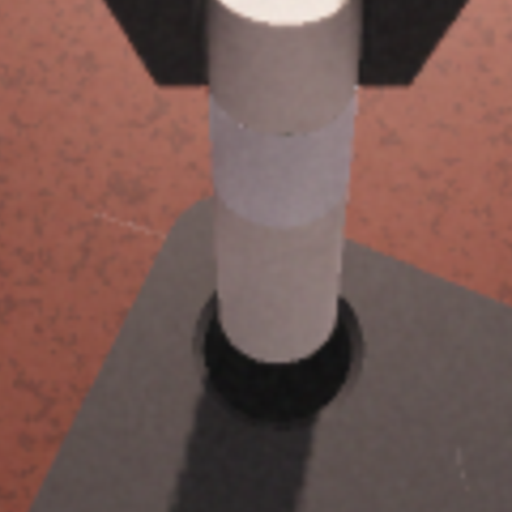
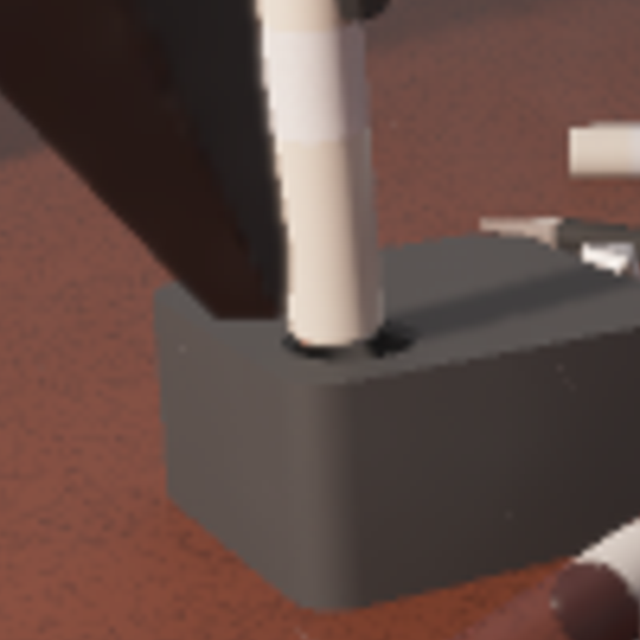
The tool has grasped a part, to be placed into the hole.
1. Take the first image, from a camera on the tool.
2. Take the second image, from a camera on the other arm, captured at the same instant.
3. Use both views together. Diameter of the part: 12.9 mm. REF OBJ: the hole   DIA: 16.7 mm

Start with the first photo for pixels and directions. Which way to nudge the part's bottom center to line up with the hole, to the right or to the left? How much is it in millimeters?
Right, 1.1 mm
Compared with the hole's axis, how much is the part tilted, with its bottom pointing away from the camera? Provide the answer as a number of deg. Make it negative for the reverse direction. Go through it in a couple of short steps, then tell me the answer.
If it were straight, the part would be seen about 20° from end-on
It's seen about 28° from end-on
Its rear end leans 28 - 20 = 8° further from the camera, so its bottom points nearer to the camera
Answer: -8
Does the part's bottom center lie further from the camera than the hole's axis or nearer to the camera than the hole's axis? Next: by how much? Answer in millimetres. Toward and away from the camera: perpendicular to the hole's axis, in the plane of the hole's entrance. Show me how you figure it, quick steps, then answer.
The first photo: bottom at x=277, y=314, hole at x=278, y=347
The second photo: bottom at x=337, y=327, hole at x=351, y=339
Let g be the gap along the axis, d the offset away from the first photo's camera, and s the offset to the right in the first photo
s ≈ -1.1 mm
In the first photo it looks 3.5 mm out along the axis: 0.32 g + 0.95 d + 0.01 s = 3.5
In the second photo it looks 1.7 mm out along the axis: 0.96 g - 0.16 d + 0.24 s = 1.7
Solving: g = 2.5 mm, d = 2.8 mm
Answer: Further, 2.8 mm
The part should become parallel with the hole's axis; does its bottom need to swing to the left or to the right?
Left
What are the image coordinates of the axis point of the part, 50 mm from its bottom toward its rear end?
x=283, y=30
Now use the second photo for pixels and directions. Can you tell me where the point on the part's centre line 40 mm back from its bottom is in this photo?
x=313, y=47
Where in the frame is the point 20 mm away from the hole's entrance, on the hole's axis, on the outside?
x=345, y=197
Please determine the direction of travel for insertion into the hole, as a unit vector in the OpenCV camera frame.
[0.00, 0.97, 0.26]
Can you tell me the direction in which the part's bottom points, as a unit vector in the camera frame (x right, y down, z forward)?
[0.01, 0.91, 0.41]
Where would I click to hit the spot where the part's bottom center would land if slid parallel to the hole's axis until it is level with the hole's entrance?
x=338, y=345
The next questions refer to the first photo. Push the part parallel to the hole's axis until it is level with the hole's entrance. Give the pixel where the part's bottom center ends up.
x=275, y=321
